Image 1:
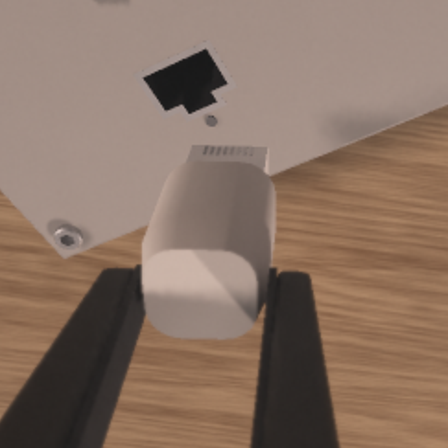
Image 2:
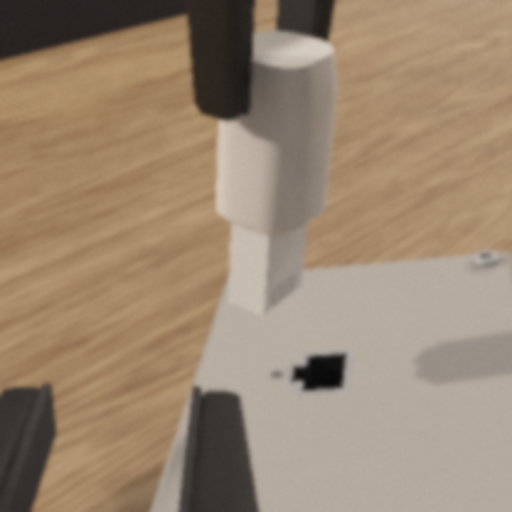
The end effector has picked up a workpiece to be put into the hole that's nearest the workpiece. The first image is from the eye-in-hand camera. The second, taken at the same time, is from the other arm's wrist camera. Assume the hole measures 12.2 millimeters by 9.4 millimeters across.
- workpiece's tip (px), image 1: (231, 165)
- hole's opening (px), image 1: (185, 80)
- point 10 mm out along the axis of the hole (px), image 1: (180, 113)
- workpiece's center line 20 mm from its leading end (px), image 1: (217, 222)
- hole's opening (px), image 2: (324, 371)
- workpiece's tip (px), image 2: (265, 294)
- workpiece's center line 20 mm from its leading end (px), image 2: (273, 179)
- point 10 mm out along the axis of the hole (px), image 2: (317, 321)
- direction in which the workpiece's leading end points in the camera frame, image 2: [-0.05, 0.77, 0.64]
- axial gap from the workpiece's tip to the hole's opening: 18.7 mm
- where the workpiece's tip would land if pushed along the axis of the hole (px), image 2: (282, 391)
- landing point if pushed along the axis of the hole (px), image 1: (235, 101)
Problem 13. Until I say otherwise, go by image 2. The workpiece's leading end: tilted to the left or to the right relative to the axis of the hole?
left
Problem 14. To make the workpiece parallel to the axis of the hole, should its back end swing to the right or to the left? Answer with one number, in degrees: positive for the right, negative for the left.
-12
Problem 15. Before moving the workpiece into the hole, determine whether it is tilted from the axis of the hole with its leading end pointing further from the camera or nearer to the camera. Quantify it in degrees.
6° further
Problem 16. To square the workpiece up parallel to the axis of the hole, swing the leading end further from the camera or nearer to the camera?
nearer
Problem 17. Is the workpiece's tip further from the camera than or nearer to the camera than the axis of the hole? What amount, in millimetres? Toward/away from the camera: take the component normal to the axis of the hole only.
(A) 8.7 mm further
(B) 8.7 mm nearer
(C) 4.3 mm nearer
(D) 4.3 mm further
C
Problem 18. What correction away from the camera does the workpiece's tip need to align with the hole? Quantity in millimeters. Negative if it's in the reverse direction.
4.3
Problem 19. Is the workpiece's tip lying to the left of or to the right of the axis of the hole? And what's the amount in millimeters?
7.8 mm left
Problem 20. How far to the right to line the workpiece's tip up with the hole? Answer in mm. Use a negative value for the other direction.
7.8
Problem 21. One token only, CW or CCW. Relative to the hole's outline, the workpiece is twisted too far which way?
CW
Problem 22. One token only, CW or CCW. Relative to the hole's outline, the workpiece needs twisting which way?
CCW
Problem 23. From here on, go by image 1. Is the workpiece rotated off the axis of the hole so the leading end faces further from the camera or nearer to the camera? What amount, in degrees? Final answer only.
12° further
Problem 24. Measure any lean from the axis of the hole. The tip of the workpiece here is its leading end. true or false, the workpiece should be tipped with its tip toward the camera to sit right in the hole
true
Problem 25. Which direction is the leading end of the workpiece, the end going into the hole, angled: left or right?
right
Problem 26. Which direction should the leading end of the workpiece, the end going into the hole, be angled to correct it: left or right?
left
